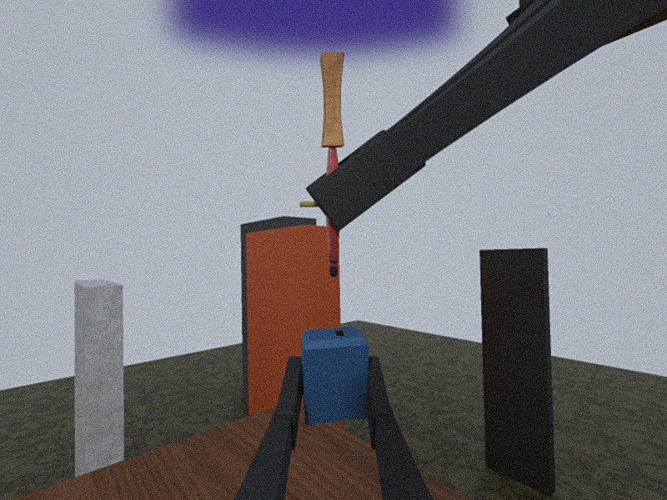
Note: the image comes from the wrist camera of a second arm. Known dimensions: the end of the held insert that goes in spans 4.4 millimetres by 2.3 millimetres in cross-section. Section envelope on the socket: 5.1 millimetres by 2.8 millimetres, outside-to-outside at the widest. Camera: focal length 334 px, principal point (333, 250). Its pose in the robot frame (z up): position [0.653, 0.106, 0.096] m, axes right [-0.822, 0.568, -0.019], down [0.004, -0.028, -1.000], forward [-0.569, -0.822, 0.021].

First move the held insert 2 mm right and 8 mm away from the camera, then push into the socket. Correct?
Yes. It's already straight, so go ahead.

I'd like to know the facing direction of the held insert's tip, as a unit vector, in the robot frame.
[-0.12, -0.20, -0.97]

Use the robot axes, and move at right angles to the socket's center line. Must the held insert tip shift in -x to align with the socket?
yes
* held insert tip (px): (333, 275)
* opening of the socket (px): (339, 333)
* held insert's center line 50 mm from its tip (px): (332, 112)
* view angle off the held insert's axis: 73°
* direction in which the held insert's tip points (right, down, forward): [0.00, 0.98, 0.22]

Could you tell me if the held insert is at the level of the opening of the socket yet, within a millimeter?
no
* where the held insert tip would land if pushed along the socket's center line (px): (333, 343)
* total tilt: 0°
